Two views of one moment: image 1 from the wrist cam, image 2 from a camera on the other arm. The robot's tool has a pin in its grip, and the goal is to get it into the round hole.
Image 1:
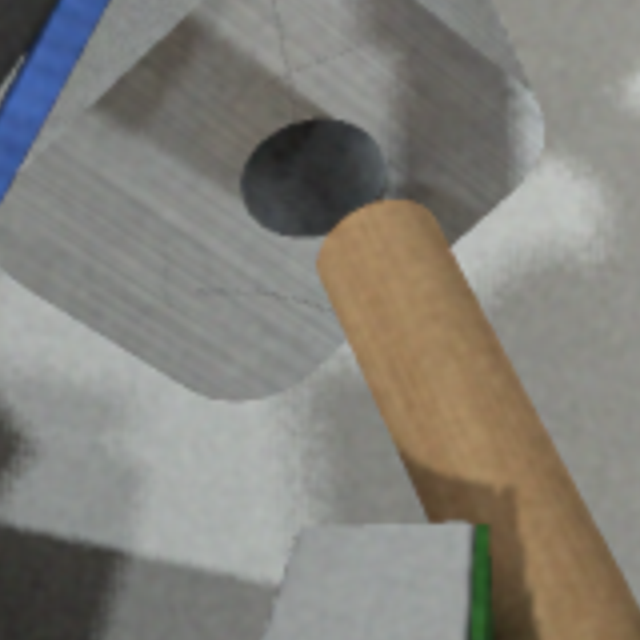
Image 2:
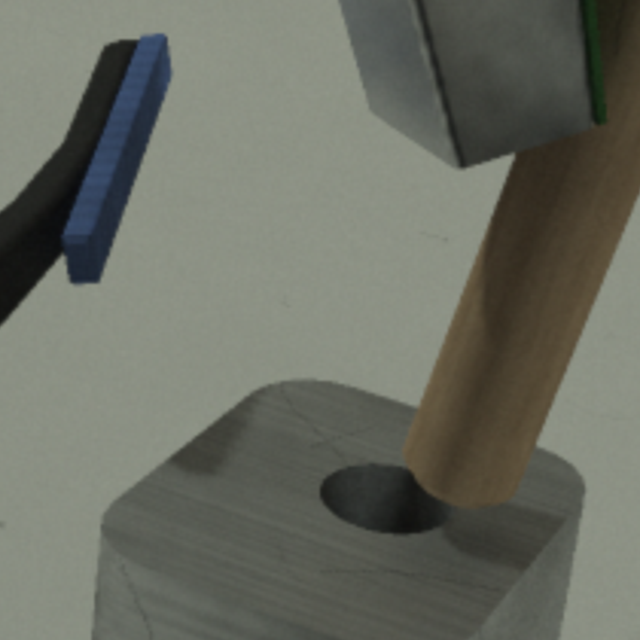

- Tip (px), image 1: (371, 235)
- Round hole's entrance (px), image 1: (313, 179)
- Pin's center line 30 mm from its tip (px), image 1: (547, 596)
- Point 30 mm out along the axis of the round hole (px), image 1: (395, 505)
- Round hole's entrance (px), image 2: (387, 498)
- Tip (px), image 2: (454, 482)
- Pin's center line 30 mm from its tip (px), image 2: (601, 111)
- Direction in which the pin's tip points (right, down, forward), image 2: [-0.31, 0.87, 0.39]
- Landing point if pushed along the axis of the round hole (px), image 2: (449, 516)
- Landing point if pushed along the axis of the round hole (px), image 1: (364, 210)

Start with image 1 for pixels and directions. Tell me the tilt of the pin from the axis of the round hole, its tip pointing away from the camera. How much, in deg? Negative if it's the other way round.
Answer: -8

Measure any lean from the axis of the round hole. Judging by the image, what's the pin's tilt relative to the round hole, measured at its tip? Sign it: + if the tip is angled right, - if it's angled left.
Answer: -8°

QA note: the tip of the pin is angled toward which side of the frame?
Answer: Left

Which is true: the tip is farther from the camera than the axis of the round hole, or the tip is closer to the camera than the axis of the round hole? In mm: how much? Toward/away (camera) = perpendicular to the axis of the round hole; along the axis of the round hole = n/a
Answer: Farther, 3.8 mm

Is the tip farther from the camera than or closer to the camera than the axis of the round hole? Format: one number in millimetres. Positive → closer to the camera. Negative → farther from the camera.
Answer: -3.8
